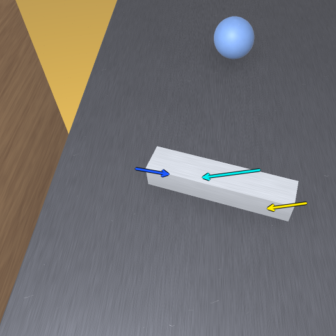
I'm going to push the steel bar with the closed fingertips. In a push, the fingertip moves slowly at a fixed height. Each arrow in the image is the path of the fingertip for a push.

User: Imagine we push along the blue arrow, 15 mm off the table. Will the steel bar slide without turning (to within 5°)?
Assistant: Yes
